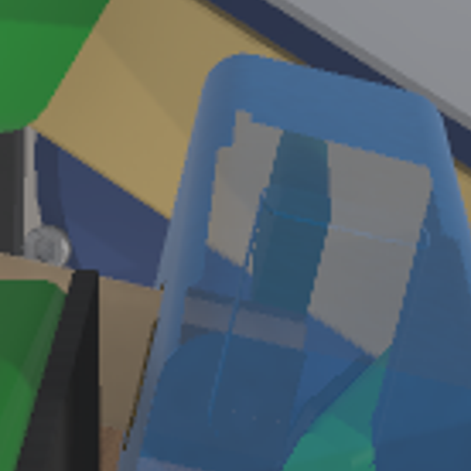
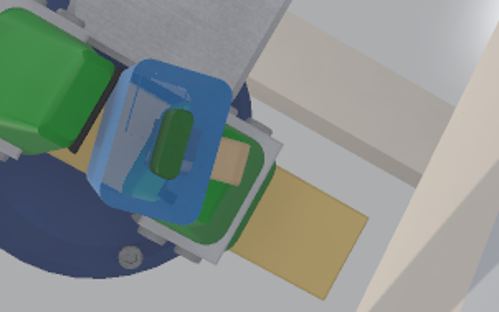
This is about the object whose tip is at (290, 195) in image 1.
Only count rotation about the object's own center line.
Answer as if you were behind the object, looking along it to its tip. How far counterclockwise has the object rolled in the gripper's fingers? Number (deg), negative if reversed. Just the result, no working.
-13.6
